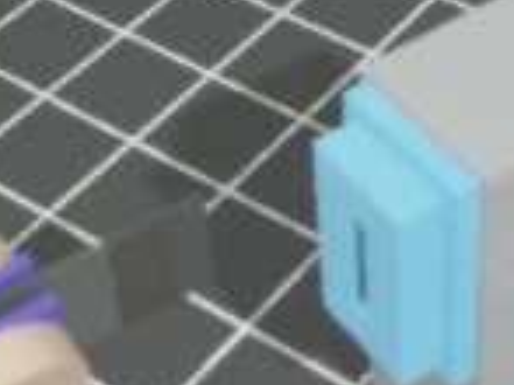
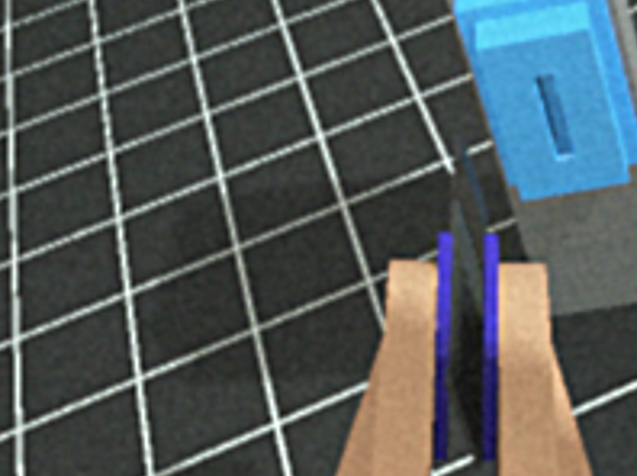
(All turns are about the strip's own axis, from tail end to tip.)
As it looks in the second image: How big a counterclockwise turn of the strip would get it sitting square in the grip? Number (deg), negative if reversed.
-15
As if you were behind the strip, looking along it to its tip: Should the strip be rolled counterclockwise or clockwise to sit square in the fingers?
clockwise
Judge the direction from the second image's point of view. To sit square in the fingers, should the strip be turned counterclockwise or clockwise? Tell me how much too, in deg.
15° clockwise
